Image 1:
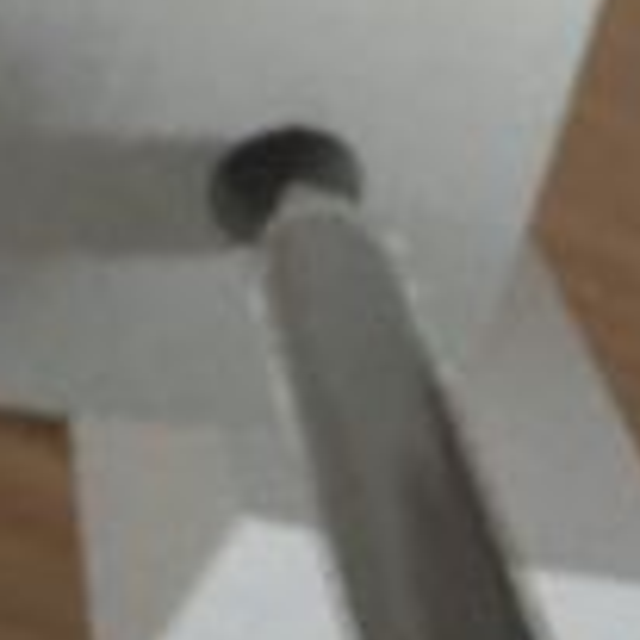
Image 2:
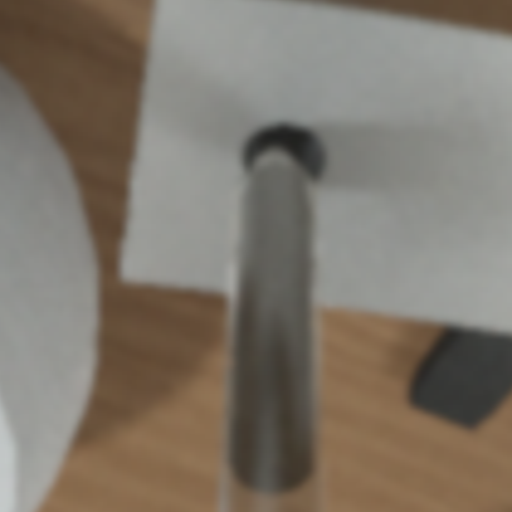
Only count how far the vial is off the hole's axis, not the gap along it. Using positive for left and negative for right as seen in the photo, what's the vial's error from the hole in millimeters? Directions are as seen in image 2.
+1.0 mm

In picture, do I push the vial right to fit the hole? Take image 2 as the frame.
Yes

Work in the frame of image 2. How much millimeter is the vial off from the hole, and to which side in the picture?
1.0 mm to the left
